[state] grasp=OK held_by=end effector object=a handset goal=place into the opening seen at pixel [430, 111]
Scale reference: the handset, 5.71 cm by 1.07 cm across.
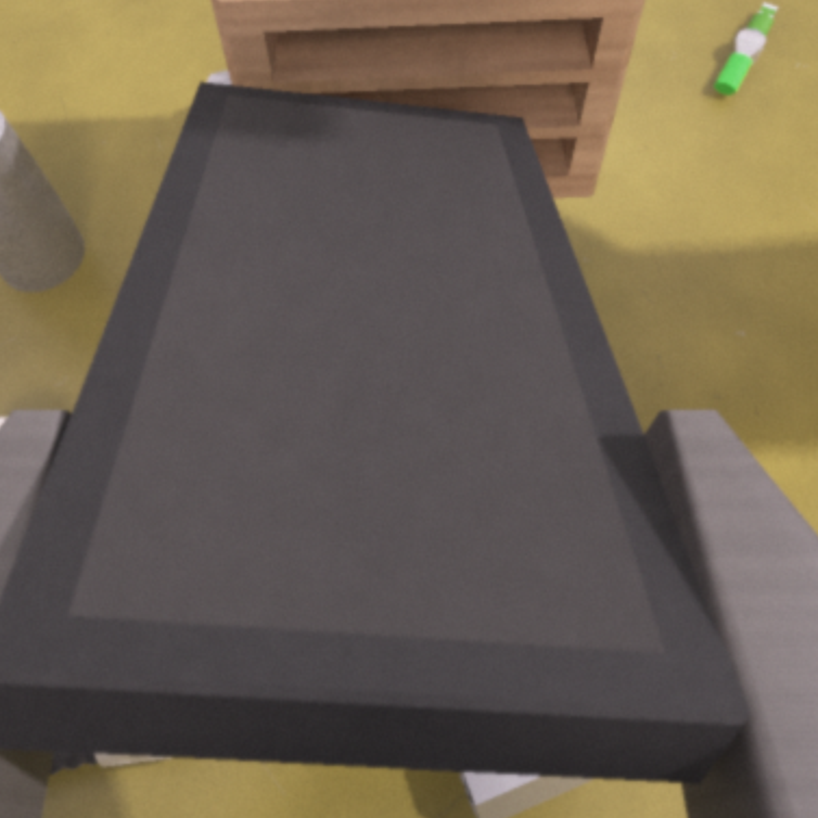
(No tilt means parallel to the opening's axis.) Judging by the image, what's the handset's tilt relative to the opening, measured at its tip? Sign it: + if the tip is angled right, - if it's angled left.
-1.6°
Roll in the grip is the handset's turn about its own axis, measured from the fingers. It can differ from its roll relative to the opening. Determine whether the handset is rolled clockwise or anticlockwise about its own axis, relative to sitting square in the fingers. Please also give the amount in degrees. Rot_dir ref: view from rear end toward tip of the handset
clockwise, 7.1°
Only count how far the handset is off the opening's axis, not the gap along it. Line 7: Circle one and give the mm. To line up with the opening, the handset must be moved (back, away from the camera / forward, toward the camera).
Back, away from the camera, 6 mm
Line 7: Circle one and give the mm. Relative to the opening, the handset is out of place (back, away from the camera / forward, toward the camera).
Forward, toward the camera, 6 mm
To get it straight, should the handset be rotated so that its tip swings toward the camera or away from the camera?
Toward the camera
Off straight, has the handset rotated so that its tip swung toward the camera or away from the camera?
Away from the camera
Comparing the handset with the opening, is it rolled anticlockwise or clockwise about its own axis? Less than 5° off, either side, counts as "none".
clockwise
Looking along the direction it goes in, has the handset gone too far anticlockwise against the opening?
No
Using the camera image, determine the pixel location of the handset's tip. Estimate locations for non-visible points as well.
x=360, y=125
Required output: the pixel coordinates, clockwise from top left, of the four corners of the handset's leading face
x=204, y=83, x=517, y=118, x=506, y=164, x=203, y=132
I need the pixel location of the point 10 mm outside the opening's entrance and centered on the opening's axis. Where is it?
x=433, y=149
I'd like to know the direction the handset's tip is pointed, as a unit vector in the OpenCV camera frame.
[-0.01, -0.56, 0.83]
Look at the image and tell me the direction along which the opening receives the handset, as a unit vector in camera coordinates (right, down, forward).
[0.00, -0.81, 0.58]
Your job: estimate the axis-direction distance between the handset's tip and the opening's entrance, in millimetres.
9 mm
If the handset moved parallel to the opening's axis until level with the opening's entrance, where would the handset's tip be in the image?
x=360, y=89
